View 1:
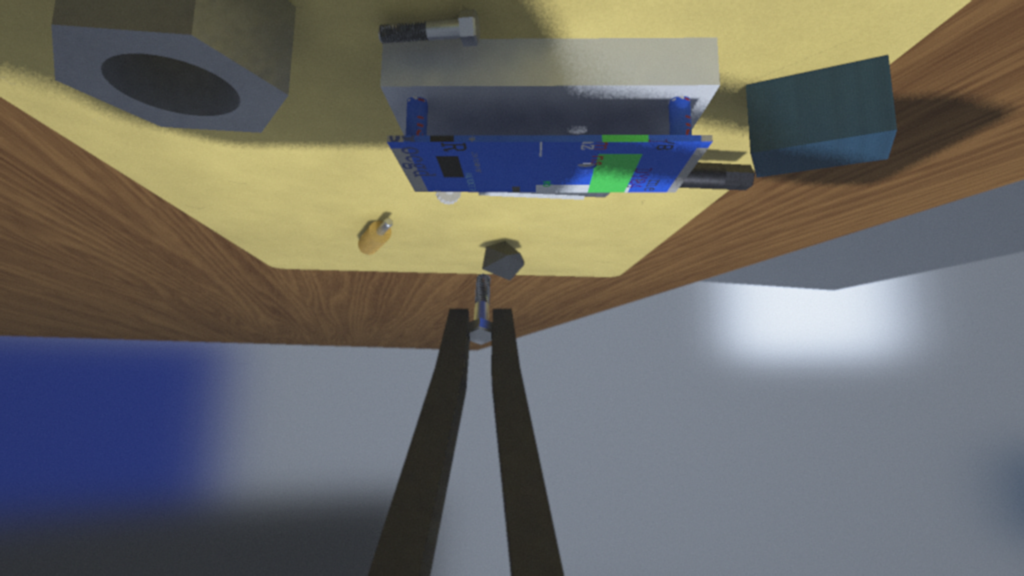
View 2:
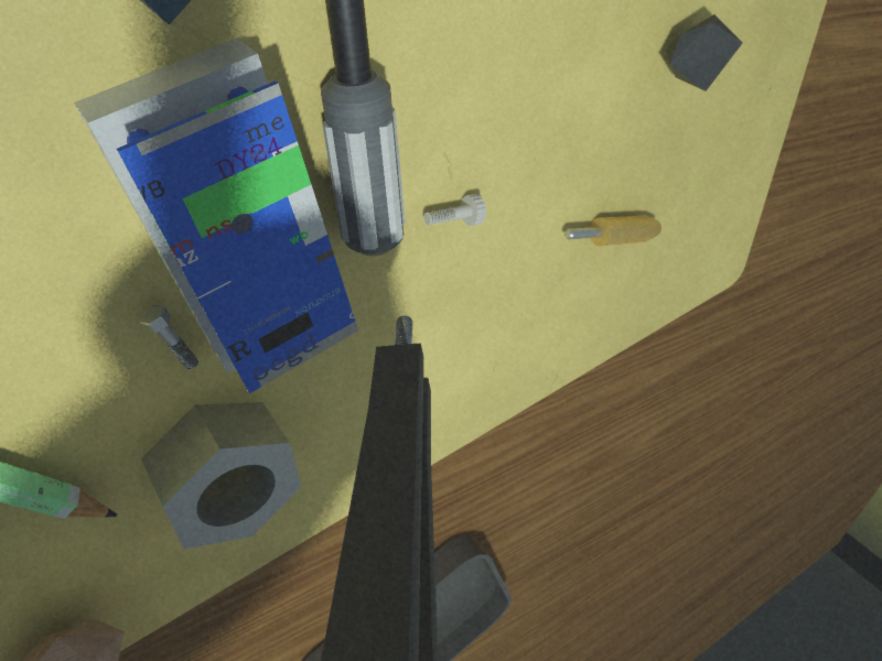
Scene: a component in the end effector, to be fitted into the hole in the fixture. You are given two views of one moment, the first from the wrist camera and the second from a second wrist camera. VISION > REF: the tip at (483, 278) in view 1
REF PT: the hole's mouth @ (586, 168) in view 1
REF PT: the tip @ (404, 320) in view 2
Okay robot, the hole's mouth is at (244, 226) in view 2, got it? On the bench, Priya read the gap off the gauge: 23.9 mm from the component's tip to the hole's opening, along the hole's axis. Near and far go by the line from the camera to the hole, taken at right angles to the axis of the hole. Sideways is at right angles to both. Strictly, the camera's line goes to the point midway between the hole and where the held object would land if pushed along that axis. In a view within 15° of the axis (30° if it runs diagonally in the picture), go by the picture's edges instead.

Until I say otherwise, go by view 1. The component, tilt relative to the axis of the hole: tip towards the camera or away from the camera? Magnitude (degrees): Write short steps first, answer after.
If it were straight, the component would be seen about 79° from end-on
It's seen about 44° from end-on
Its tail end leans 79 - 44 = 35° towards the camera, so its tip points away from the camera
Answer: away, 35 deg
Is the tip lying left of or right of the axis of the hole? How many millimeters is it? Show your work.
Tip at (483, 278), hole at (586, 168)
Gap along the axis ≈ 23.9 mm
Pushed straight in, it lands at (485, 197)
Its miss has a component of 100.5 px left
Scale that way ≈ 3.71 px/mm
Offset = 100.5 / 3.71 = 27.1 mm
Answer: left, 27.1 mm
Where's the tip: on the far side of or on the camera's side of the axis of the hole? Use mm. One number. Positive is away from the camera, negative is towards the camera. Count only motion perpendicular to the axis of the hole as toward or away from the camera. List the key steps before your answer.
View 1: tip at (483, 278), hole at (586, 168)
View 2: tip at (404, 320), hole at (244, 226)
Let g be the gap along the axis, d the offset away from view 1's camera, and s the offset to the right in view 1
s ≈ -27.1 mm
In view 1 it looks 29.2 mm out along the axis: 0.93 g + 0.37 d + 0.04 s = 29.2
In view 2 it looks 13.9 mm across the axis (right is positive): 0.97 d + 0.25 s = 13.9
Solving: g = 24.1 mm, d = 21.3 mm
Answer: 21.3
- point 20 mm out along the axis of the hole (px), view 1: (587, 246)
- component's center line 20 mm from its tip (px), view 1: (480, 332)
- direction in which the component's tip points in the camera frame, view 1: [0.00, -0.71, 0.71]
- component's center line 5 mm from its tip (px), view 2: (403, 335)
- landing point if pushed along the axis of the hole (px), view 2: (355, 271)
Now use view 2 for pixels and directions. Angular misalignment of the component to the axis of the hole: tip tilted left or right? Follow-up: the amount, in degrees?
right, 32 deg
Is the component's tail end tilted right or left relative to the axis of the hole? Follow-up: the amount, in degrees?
left, 32 deg
